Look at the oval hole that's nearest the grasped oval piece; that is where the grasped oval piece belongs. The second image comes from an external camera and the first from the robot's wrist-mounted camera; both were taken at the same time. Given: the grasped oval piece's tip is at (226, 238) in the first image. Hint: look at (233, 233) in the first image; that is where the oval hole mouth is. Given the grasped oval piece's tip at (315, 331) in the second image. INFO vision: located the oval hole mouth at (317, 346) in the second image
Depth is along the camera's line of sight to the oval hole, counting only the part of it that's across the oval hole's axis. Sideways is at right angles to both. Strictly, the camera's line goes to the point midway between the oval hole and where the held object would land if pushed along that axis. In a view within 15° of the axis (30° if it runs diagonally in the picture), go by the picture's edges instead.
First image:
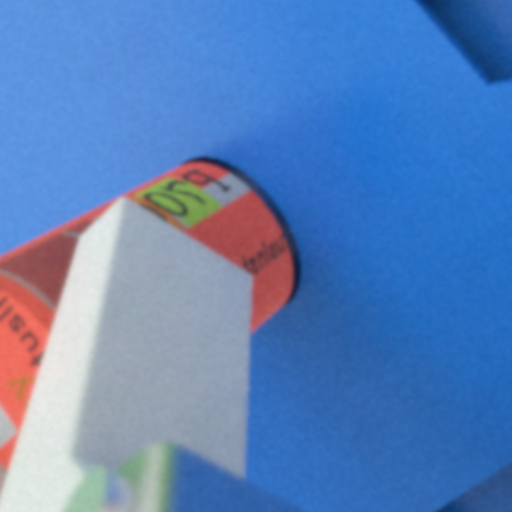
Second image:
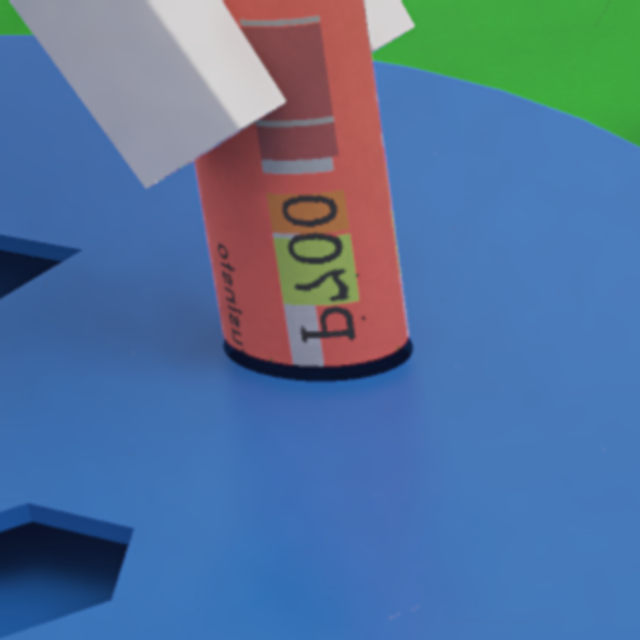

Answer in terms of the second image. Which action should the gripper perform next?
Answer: It's lined up and straight, so guide it straight in.

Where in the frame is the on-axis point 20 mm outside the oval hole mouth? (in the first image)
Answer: (137, 298)

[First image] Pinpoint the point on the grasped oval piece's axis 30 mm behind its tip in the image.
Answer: (63, 347)

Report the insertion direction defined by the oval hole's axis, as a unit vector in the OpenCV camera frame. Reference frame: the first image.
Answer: [0.40, -0.15, 0.91]

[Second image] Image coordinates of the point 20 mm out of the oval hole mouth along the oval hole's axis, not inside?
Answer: (289, 160)

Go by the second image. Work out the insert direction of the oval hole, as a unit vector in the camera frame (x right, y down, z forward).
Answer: [0.06, 0.88, 0.47]

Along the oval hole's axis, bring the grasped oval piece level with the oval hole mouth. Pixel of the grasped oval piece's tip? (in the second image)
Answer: (317, 346)

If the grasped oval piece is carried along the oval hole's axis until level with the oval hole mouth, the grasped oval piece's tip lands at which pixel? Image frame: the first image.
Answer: (233, 233)
